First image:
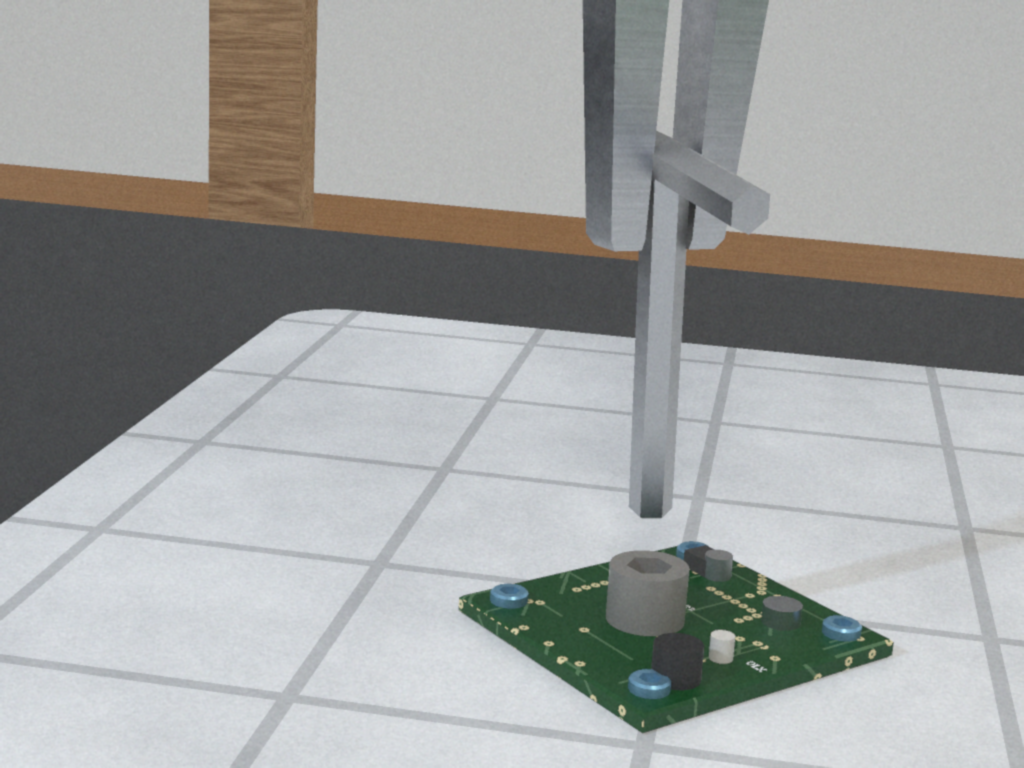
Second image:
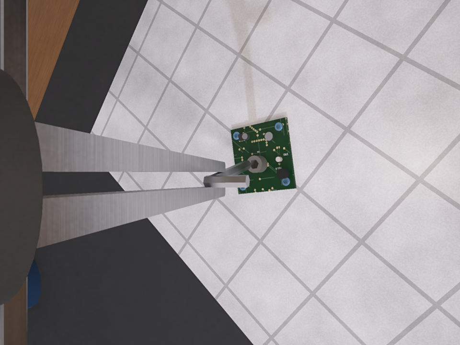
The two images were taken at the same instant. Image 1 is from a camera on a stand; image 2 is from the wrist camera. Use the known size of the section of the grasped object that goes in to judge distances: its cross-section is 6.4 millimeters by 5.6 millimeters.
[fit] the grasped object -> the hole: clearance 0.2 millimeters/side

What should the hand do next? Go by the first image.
Tilt the grasped object's back end 13 deg further from the camera, pivoting on its tip. Twist it 7 deg anticlockwise, as seen from its back end. Shift the grasped object 0.1 cm to the right. Then guide it straight in.
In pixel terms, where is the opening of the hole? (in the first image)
x=649, y=565
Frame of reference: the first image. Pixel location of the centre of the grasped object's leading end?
x=650, y=509
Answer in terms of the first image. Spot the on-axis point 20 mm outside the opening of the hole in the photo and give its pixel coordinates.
x=660, y=438
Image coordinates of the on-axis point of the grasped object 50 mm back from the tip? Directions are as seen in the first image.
x=665, y=193
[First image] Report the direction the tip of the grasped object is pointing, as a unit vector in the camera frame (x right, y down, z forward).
[0.00, 0.88, 0.48]
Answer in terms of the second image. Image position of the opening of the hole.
x=254, y=164
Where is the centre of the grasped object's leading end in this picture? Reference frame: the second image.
x=247, y=164
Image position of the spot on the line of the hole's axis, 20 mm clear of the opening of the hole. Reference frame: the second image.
x=239, y=164
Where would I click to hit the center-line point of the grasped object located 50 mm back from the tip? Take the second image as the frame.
x=215, y=179
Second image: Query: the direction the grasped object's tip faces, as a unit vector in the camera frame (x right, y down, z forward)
[0.38, -0.18, 0.91]
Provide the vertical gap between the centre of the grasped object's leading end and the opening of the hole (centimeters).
0.9 cm
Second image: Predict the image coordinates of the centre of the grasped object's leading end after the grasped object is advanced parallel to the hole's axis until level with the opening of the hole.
x=253, y=164
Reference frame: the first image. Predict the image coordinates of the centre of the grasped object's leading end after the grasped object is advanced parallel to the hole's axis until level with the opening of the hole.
x=645, y=564
